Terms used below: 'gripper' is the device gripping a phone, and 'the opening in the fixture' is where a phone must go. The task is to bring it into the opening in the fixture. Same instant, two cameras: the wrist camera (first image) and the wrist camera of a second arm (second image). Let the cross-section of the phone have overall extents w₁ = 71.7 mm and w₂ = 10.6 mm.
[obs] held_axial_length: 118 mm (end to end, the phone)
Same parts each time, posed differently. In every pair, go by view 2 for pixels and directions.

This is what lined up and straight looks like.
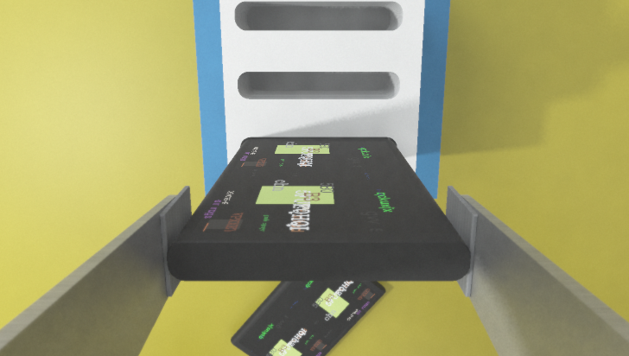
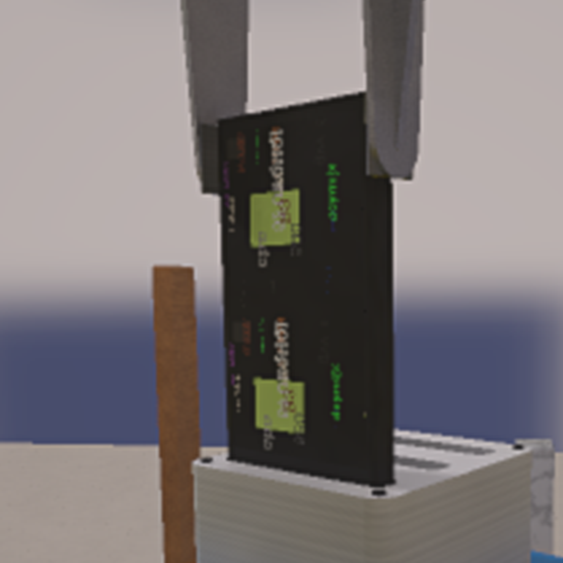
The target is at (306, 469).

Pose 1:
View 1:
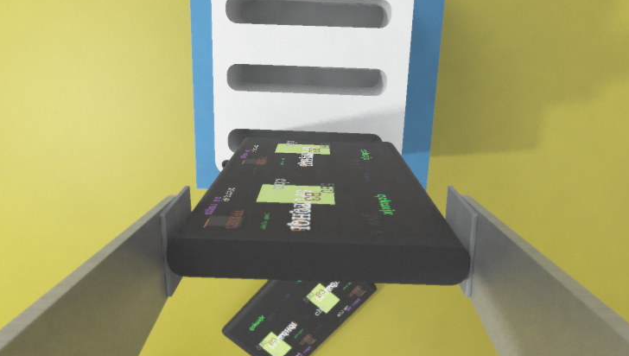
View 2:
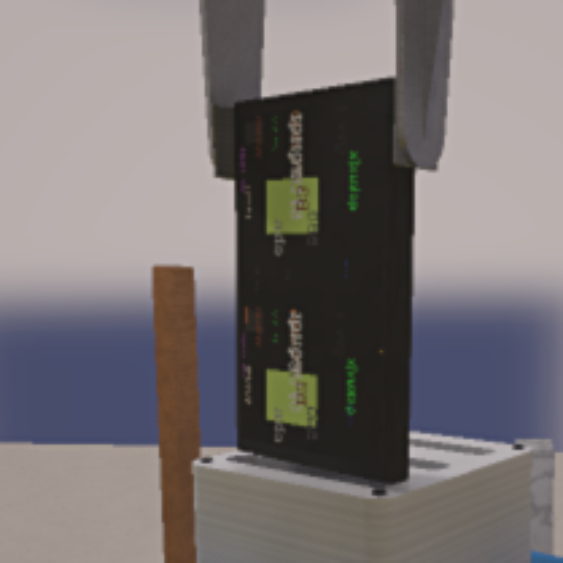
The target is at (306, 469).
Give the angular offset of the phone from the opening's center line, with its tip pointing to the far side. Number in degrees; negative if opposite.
1

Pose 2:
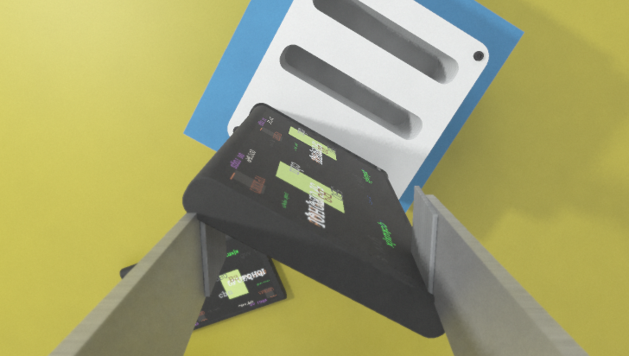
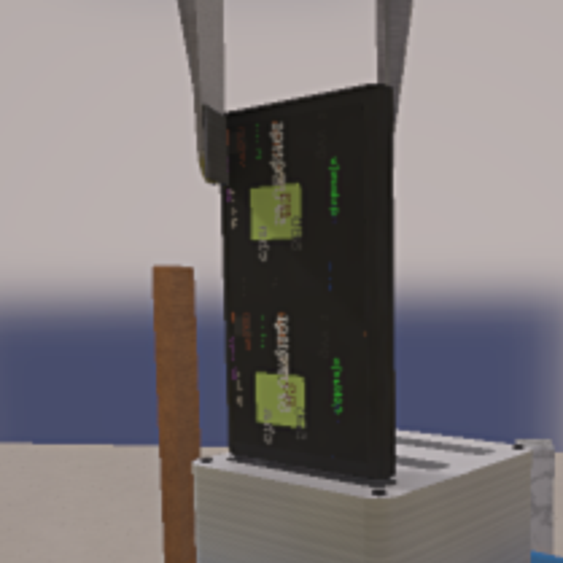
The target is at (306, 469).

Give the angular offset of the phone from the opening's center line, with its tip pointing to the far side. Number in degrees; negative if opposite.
0

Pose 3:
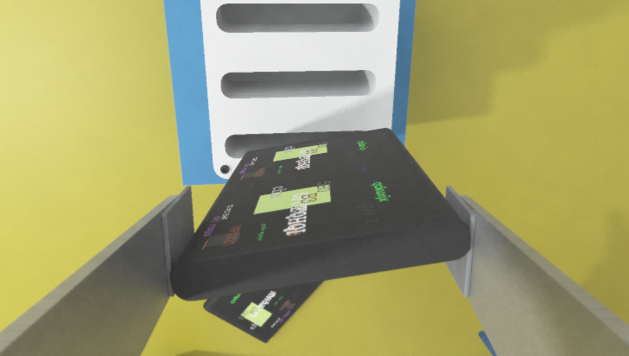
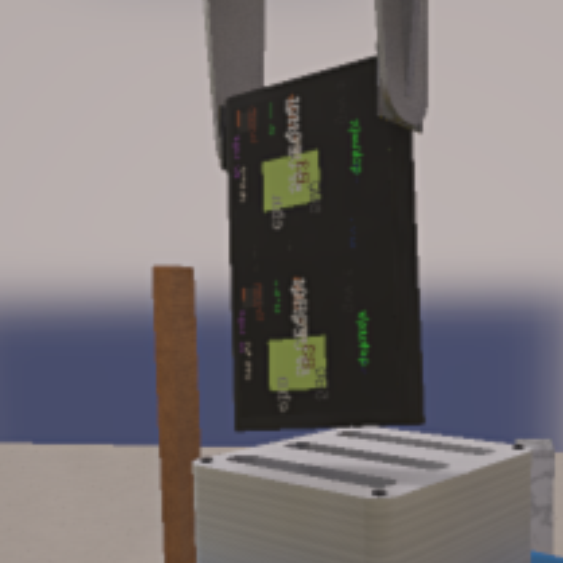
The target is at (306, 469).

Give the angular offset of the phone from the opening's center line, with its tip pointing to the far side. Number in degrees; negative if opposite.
-10

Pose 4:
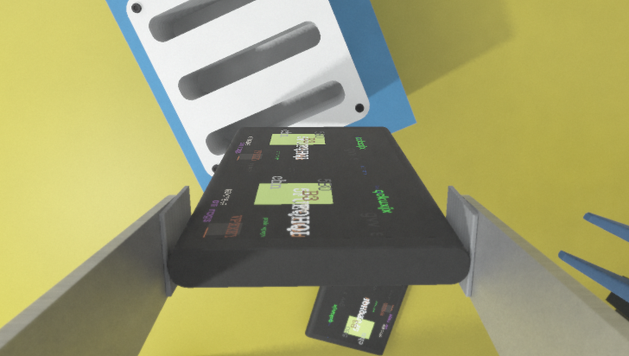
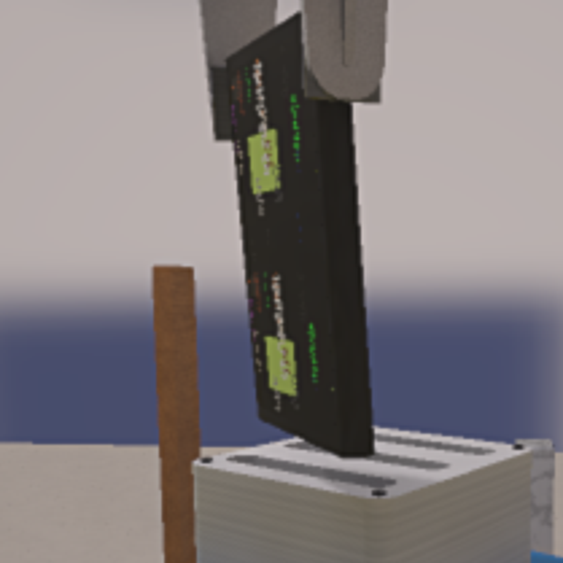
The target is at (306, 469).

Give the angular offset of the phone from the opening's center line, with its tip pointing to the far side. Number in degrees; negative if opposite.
3

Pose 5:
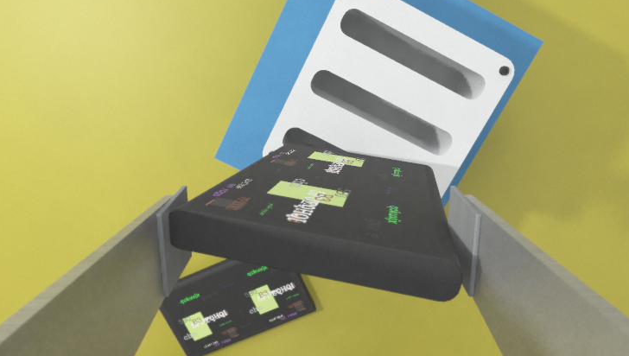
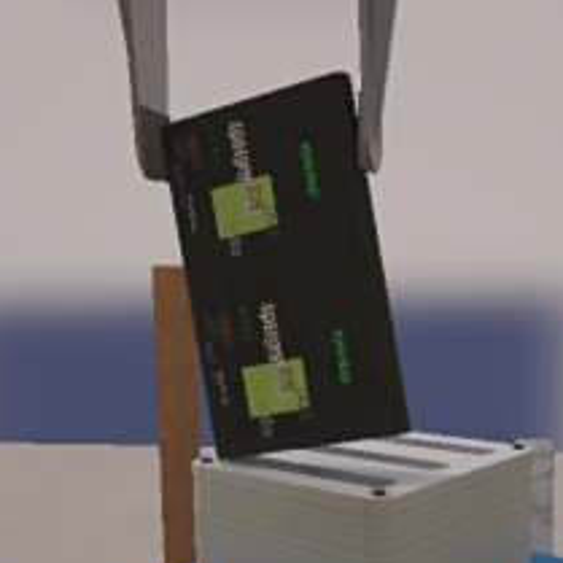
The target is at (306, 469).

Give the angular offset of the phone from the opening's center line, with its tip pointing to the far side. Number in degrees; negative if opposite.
-6
